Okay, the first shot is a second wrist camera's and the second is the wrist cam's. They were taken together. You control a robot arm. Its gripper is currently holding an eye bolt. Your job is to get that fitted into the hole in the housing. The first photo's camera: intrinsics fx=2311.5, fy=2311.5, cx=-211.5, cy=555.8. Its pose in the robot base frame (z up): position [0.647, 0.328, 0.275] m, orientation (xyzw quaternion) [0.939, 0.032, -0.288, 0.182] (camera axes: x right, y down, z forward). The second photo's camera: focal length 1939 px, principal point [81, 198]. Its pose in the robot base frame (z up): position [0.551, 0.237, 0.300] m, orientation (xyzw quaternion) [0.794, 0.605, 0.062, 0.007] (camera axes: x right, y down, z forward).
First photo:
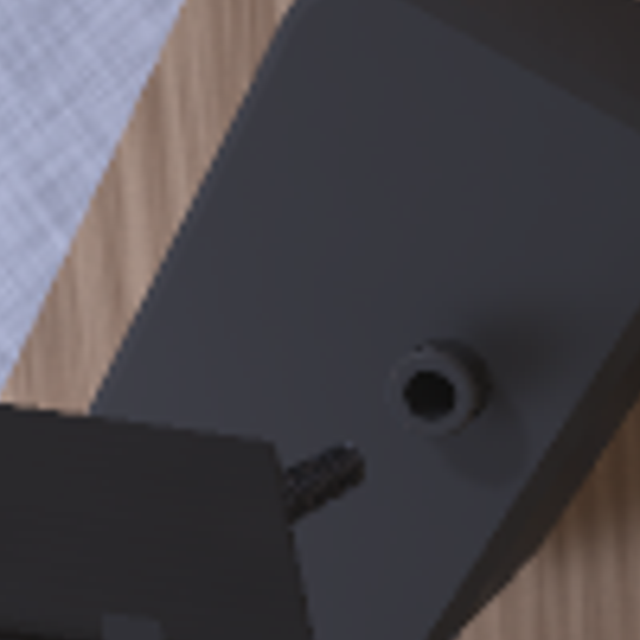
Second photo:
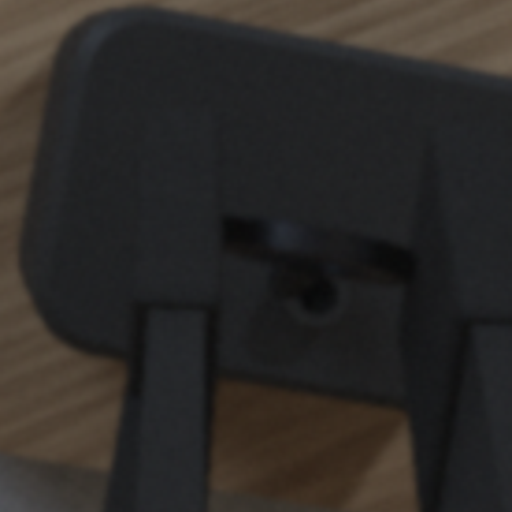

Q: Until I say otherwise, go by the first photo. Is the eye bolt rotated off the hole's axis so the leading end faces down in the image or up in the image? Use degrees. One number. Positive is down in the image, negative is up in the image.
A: -4
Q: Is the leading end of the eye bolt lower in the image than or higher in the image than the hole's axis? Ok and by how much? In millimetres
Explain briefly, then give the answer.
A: Leading end at [345, 466], hole at [429, 395]
Gap along the axis ≈ 7.7 mm
Pushed straight in, it lands at [380, 438]
Its miss has a component of 51.2 px down in the image
Scale that way ≈ 11.75 px/mm
Offset = 51.2 / 11.75 = 4.4 mm
Final answer: lower, 4.4 mm
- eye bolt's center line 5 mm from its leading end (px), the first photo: [308, 486]
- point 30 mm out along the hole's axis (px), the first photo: [284, 511]
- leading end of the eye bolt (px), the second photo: [286, 280]
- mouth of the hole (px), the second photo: [318, 296]
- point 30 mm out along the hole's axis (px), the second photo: [389, 341]
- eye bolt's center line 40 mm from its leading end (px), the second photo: [321, 243]
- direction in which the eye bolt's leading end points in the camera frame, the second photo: [0.03, 0.12, 0.99]
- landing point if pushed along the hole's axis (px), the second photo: [271, 271]
